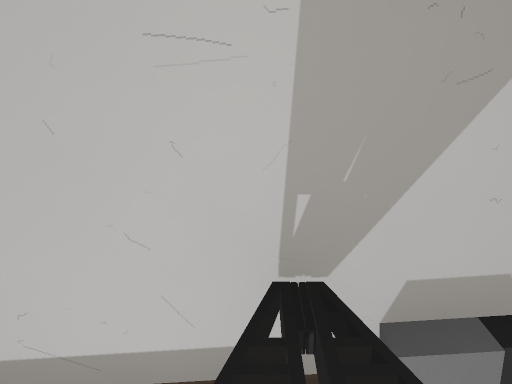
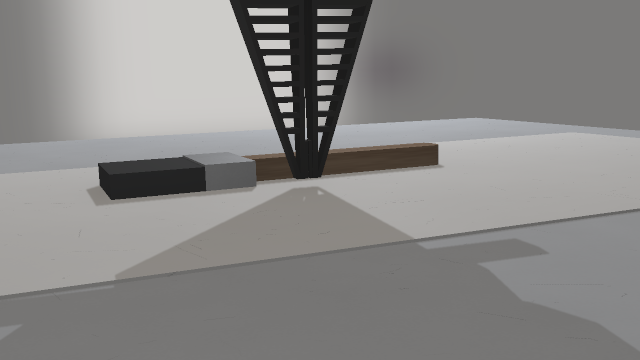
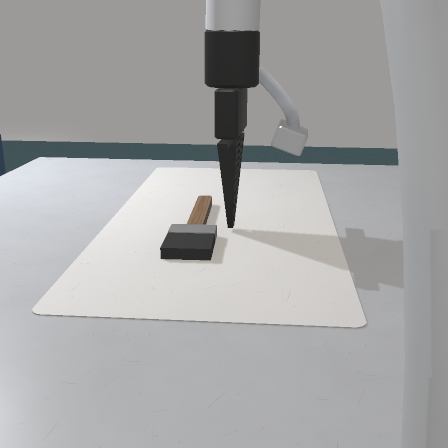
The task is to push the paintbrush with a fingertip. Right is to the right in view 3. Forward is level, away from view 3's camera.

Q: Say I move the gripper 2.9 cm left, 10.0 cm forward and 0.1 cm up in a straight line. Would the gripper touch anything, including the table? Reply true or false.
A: true
